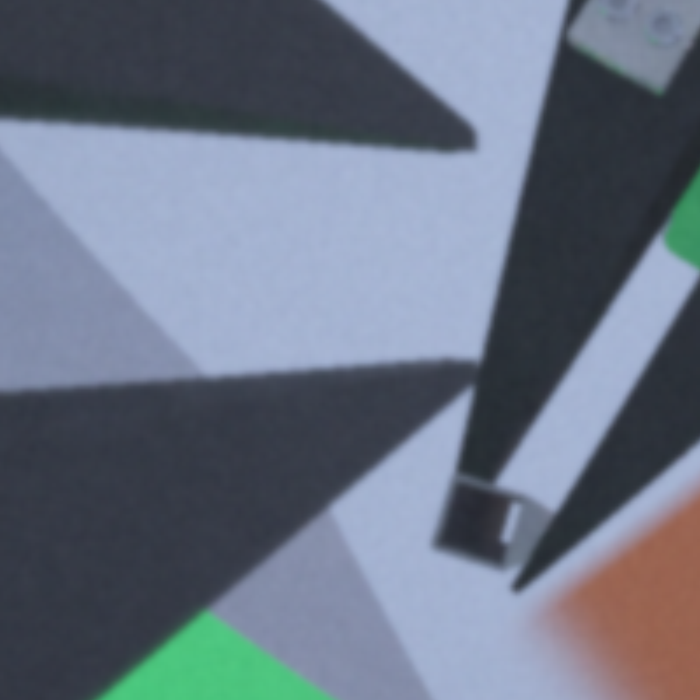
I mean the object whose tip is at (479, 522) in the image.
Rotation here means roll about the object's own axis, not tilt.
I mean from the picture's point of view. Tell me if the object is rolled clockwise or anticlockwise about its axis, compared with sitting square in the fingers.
anticlockwise

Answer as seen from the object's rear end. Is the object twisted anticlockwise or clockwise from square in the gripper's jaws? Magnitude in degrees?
17 degrees clockwise

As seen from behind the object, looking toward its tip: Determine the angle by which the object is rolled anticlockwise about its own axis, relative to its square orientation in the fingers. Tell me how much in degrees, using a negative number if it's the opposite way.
-17
